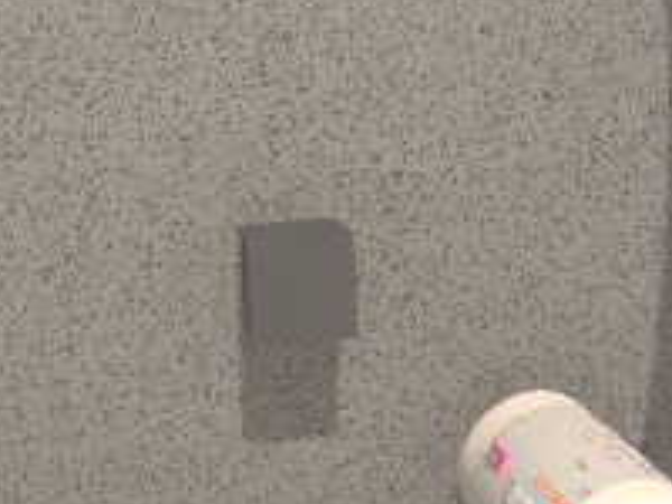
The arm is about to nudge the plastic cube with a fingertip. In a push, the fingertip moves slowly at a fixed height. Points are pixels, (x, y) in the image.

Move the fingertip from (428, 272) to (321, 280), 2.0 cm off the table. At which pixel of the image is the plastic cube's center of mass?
(296, 279)

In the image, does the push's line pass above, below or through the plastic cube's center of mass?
Through it

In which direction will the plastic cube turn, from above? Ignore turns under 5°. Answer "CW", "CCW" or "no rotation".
no rotation
